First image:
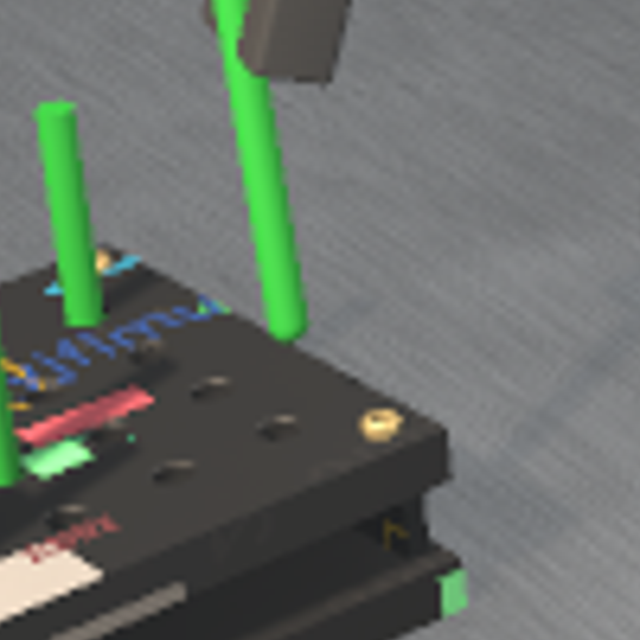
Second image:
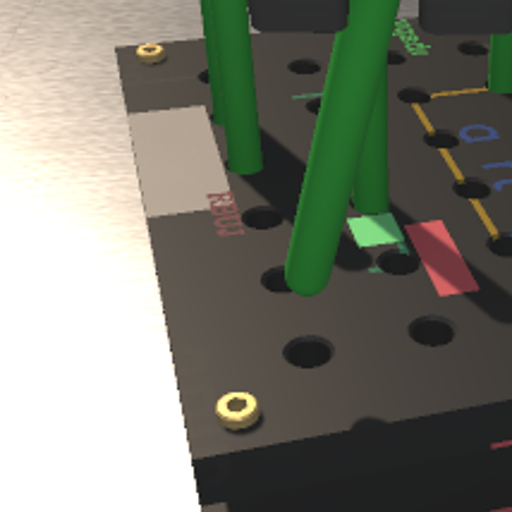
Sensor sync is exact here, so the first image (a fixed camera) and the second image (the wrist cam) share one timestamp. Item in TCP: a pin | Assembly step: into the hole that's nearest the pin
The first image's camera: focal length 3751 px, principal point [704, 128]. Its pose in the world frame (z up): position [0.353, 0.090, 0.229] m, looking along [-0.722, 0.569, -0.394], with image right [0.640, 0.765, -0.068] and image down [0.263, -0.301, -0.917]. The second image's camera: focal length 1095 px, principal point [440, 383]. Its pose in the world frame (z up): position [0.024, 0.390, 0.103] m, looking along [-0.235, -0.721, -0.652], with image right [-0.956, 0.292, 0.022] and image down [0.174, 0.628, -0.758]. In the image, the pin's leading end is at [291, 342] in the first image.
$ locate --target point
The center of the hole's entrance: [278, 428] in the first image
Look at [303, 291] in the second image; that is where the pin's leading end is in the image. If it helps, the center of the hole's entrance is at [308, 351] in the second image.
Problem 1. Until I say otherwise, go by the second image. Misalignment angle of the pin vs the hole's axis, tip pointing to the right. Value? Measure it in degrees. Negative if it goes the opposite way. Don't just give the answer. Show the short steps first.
Tip at [303, 291]
30 mm back along its center line: [366, 26]
If it were straight, that would be at [282, 11]
The difference has a component of 82.2 px to the right
At about 11.47 px/mm, that's 82.2 / 11.47 = 7.2 mm
Its upper end leans asin(7.2 / 30) = 14° that way, so its tip points to the left
Answer: -14
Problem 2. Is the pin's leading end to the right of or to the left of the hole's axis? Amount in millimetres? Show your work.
Tip at [303, 291], hole at [308, 351]
Gap along the axis ≈ 10.5 mm
Pushed straight in, it lands at [308, 367]
Its miss has a component of 1.5 px to the left
Scale that way ≈ 8.95 px/mm
Offset = 1.5 / 8.95 = 0.2 mm
Answer: 0.2 mm left
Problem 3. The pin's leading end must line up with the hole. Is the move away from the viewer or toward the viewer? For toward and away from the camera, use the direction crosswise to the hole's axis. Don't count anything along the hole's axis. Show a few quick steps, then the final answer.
The second image: tip at [303, 291], hole at [308, 351]
The first image: tip at [291, 342], hole at [278, 428]
Let g be the gap along the axis, d the offset away from the second image's camera, and s the offset to the right in the second image
s ≈ -0.2 mm
In the second image it looks 6.4 mm out along the axis: 0.78 g + 0.63 d = 6.4
In the first image it looks 2.8 mm across the axis (right is positive): -0.93 d - 0.37 s = 2.8
Solving: g = 10.6 mm, d = -2.9 mm
Answer: away
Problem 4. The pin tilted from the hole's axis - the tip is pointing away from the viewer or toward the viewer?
away
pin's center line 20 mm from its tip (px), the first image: [264, 177]
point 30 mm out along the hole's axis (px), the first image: [249, 198]
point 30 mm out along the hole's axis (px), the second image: [291, 107]
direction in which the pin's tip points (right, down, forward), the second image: [-0.26, 0.72, 0.64]
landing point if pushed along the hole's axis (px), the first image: [301, 421]
